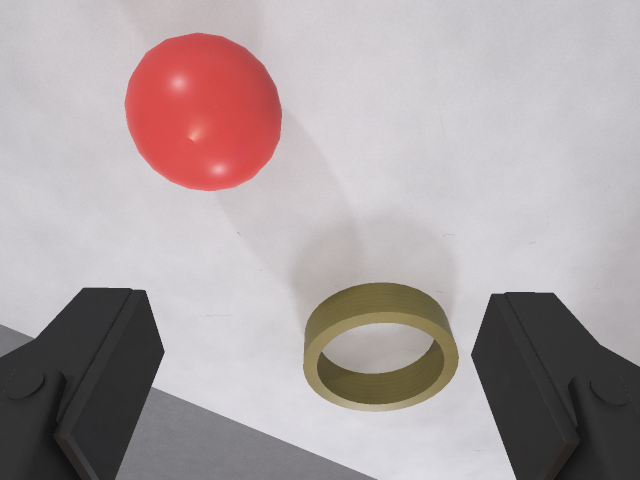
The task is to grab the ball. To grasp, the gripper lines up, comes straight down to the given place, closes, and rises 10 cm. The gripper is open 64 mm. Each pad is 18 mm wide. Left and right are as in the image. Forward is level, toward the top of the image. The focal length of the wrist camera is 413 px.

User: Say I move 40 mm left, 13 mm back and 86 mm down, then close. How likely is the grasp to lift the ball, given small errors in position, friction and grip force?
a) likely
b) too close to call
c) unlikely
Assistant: c

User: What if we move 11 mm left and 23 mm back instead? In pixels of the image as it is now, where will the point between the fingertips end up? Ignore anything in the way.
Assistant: [270, 392]

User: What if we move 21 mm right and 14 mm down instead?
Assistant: [409, 277]

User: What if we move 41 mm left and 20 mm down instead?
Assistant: [146, 259]

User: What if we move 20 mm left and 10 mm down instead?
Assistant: [228, 289]

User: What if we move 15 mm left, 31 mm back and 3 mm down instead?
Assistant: [259, 400]

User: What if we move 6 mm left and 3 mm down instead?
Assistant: [288, 312]

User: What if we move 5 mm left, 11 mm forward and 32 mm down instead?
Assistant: [297, 196]
